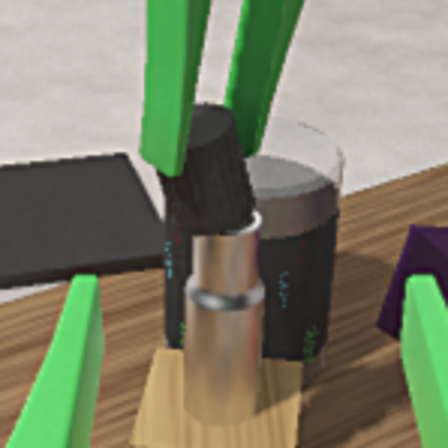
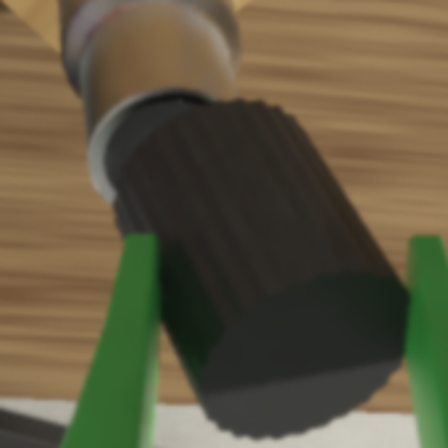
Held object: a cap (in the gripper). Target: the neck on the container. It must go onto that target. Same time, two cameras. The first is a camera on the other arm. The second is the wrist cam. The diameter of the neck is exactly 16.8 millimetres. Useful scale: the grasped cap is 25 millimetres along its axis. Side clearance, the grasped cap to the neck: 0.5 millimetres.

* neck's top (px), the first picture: (228, 217)
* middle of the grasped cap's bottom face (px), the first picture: (213, 210)
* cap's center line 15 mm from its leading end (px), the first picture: (199, 160)
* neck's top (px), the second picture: (170, 158)
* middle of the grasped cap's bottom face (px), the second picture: (213, 182)
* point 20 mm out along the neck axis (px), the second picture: (190, 281)
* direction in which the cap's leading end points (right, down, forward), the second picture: [-0.36, -0.61, 0.71]
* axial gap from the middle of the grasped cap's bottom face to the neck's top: 3.0 mm
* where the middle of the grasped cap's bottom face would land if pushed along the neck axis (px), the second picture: (209, 165)
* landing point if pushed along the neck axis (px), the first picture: (212, 221)
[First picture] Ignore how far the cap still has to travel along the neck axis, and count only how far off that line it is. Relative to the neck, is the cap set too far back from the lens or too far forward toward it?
Too far forward toward the lens, 2.0 mm.
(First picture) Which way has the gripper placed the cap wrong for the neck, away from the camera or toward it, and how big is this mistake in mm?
Toward the camera, 2.0 mm.
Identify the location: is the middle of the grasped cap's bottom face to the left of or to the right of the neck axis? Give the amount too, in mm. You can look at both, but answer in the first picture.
3.8 mm left
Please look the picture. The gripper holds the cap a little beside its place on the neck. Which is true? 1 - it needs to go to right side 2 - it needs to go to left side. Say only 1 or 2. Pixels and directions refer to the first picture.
1
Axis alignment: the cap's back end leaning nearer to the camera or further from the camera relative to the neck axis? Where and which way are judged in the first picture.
nearer
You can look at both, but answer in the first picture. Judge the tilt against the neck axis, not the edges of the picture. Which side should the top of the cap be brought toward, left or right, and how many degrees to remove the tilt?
Right, 15°
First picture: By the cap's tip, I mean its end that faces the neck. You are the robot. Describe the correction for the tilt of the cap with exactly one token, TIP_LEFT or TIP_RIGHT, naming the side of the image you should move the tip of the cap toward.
TIP_LEFT
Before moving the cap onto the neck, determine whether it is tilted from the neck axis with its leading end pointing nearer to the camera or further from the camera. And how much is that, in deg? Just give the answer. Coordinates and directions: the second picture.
9° nearer
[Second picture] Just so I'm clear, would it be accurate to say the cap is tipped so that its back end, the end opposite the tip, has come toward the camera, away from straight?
No
